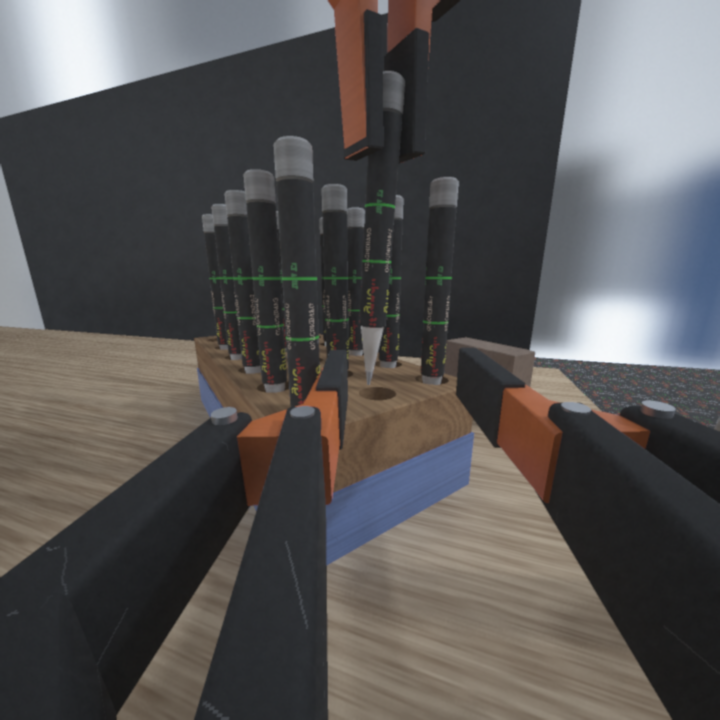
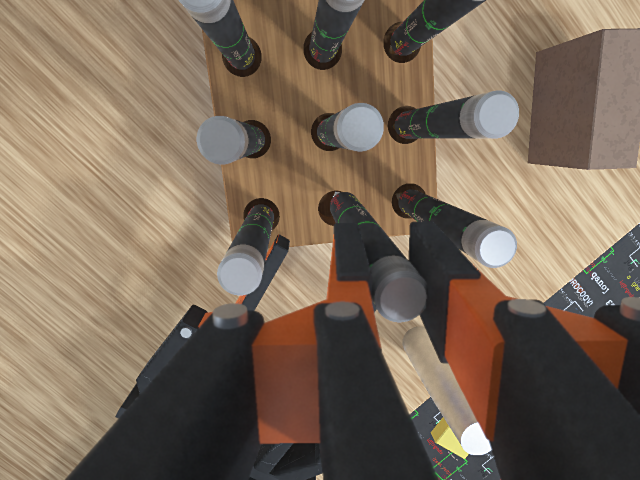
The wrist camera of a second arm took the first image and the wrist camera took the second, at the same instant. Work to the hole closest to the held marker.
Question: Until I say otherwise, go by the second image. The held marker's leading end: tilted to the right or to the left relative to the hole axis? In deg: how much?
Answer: 1° left

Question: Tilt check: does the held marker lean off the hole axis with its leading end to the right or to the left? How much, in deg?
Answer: 1° left

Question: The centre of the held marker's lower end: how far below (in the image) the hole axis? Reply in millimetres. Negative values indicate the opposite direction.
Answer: -7.4

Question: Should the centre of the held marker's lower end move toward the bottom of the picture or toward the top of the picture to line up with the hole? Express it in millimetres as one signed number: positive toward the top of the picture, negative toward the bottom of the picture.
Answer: -7.4

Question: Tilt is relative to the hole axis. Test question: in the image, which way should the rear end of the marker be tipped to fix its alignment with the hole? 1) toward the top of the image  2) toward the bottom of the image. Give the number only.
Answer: 1
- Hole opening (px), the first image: (377, 393)
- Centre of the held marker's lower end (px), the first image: (368, 384)
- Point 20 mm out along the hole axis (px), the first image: (378, 349)
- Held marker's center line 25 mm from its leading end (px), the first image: (371, 331)
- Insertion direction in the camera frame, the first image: [0.00, 0.97, 0.26]
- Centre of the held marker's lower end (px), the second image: (335, 192)
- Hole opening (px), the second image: (336, 208)
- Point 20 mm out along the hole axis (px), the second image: (340, 216)
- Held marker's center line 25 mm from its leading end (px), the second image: (343, 204)
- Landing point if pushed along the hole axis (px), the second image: (335, 192)
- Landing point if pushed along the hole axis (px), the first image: (368, 388)

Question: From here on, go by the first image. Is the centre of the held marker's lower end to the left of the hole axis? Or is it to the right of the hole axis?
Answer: Left

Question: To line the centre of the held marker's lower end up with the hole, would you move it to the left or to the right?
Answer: Right
